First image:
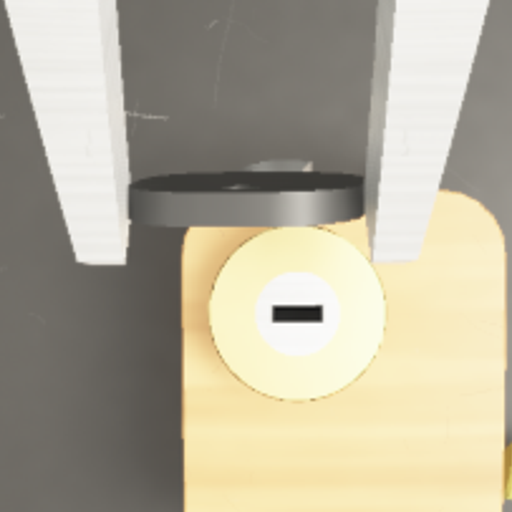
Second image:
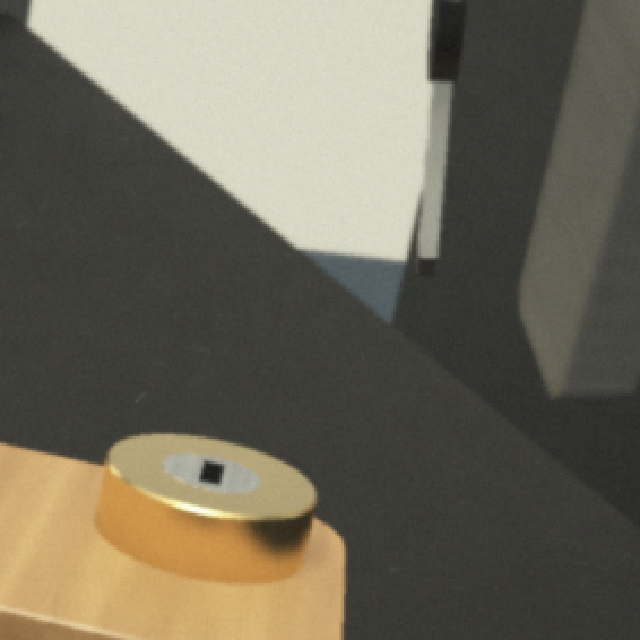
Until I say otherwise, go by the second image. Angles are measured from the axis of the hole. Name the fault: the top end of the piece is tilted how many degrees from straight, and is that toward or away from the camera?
4.7 degrees away from the camera
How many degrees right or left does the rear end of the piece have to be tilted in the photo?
7.3° right.
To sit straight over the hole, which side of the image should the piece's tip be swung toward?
Left
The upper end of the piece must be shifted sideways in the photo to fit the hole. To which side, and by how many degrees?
Right, 7.3°
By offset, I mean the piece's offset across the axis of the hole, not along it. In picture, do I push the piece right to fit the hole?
No
